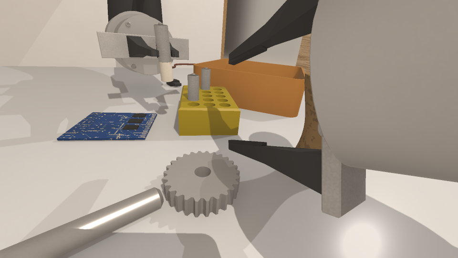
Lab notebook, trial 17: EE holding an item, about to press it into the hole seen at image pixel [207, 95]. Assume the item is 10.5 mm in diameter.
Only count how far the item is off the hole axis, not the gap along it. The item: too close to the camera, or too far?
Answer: Too close

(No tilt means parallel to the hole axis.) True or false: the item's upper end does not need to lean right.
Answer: false

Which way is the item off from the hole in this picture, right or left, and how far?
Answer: Left, 37.7 mm

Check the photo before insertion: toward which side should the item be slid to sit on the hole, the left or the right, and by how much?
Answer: The right, 37.7 mm
